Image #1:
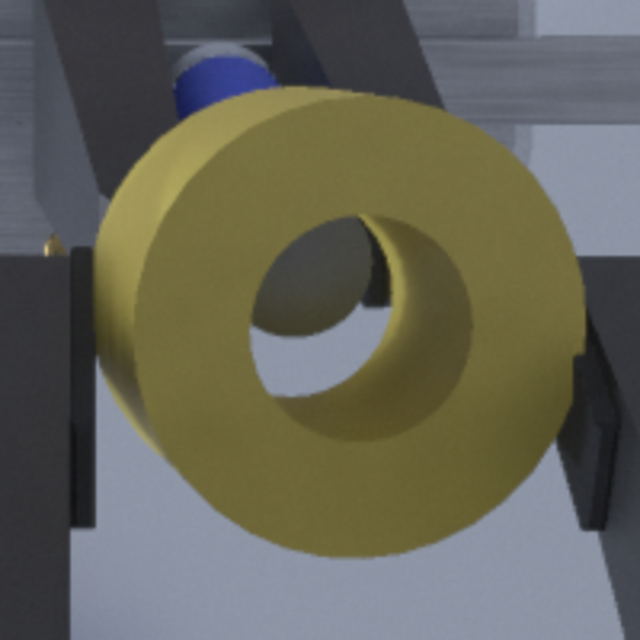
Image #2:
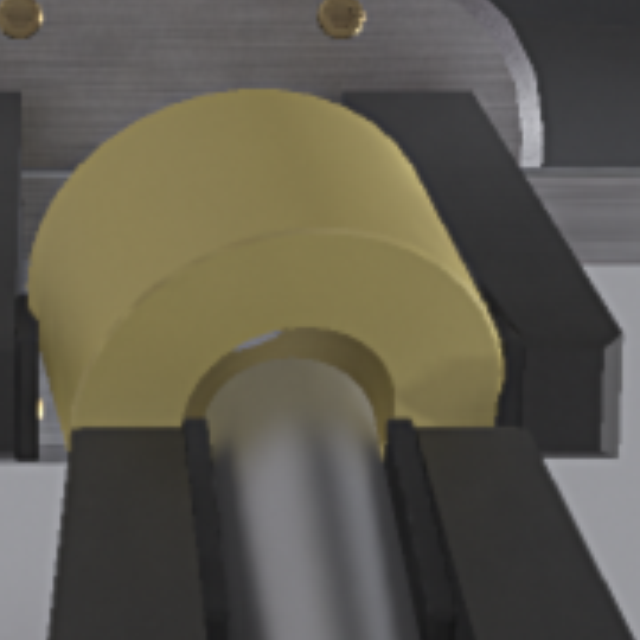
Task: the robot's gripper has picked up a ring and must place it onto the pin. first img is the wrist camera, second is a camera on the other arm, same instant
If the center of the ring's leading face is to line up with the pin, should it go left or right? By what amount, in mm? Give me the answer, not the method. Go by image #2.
0 mm
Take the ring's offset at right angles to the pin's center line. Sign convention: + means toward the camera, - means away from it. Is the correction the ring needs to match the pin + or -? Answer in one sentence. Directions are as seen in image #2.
The correction is +.
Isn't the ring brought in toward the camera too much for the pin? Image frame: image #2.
No
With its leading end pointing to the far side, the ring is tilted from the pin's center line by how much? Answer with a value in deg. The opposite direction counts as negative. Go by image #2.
6.3
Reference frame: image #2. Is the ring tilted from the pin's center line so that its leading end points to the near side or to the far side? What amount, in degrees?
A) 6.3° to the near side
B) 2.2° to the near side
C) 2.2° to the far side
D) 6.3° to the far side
D
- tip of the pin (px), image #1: [294, 262]
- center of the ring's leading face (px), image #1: [293, 294]
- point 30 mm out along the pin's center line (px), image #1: [340, 360]
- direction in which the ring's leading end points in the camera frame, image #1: [-0.13, -0.06, 0.99]
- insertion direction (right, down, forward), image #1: [0.02, -0.14, 0.99]
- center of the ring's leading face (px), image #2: [289, 417]
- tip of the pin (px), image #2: [288, 432]
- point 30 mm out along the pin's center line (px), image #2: [254, 213]
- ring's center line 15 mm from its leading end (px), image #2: [239, 290]
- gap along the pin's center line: 4 mm
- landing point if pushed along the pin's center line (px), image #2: [294, 451]
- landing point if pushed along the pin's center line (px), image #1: [288, 282]
